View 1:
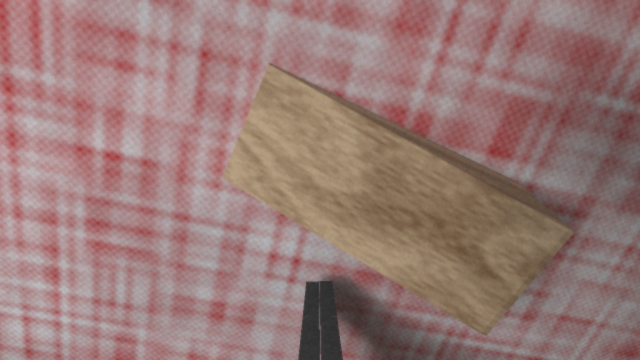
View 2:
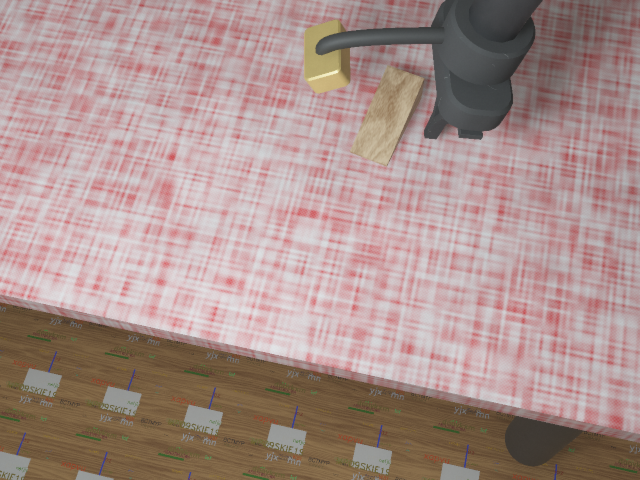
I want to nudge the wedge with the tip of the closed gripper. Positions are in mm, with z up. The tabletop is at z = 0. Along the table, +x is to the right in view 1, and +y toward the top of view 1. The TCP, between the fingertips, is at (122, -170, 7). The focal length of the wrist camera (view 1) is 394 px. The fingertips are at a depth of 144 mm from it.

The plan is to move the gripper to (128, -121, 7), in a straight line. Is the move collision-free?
No
